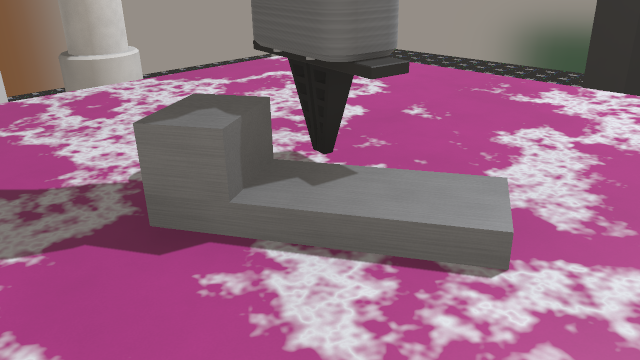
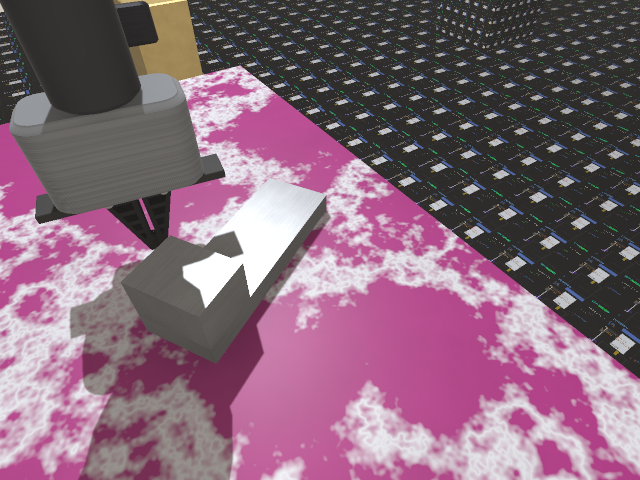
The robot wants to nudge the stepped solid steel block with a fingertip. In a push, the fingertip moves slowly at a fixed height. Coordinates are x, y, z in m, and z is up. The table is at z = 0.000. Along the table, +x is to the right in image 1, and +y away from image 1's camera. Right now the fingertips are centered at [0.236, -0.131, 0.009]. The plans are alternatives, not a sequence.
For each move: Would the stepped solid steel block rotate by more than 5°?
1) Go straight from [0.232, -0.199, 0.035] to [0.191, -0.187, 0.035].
No
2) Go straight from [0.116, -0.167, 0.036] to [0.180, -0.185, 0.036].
No
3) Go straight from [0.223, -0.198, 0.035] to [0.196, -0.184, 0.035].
No
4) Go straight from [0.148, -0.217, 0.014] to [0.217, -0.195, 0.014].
Yes
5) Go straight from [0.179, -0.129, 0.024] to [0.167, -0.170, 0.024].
Yes
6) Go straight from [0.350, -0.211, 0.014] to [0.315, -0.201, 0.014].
No
